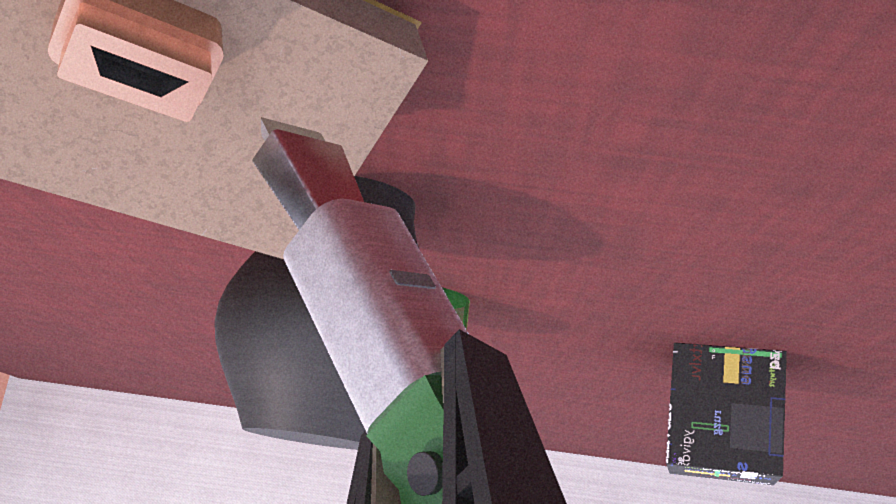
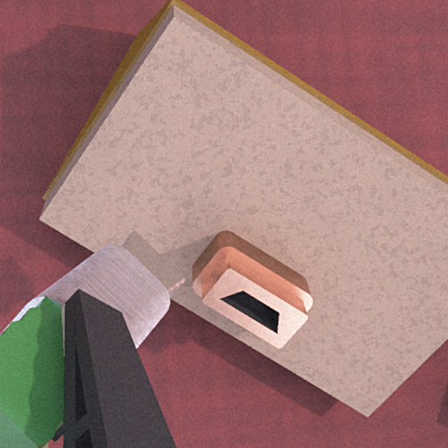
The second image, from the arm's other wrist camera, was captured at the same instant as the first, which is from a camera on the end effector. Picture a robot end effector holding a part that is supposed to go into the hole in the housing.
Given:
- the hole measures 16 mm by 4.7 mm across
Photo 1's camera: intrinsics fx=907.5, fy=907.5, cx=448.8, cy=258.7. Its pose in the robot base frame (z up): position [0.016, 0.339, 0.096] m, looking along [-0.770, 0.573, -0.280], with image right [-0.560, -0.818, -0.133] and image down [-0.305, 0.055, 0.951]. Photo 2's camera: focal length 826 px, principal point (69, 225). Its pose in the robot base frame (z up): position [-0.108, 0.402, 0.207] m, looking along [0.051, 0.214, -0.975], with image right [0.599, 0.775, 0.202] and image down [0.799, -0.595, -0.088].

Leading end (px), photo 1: (286, 131)
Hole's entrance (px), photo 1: (136, 75)
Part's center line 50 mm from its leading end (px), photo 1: (408, 362)
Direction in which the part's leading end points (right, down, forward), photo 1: [-0.45, -0.74, 0.50]
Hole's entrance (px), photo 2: (254, 309)
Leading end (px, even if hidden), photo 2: (155, 259)
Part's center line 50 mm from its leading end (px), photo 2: (71, 340)
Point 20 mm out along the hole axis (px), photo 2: (263, 359)
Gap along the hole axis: 2.4 mm
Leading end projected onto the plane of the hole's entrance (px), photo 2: (156, 254)
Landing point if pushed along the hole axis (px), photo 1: (285, 123)
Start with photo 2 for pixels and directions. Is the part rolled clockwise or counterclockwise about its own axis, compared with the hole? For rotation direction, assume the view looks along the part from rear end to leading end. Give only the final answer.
Clockwise
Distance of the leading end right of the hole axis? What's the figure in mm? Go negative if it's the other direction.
-20.7
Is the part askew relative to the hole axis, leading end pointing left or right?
Right
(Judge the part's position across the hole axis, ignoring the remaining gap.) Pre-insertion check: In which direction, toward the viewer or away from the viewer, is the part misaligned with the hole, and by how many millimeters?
Toward the viewer, 15.1 mm
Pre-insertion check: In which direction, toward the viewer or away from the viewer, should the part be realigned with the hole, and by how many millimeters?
Away from the viewer, 15.1 mm
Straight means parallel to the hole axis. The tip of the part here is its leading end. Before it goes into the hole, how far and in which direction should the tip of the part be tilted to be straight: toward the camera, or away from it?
12° toward the camera
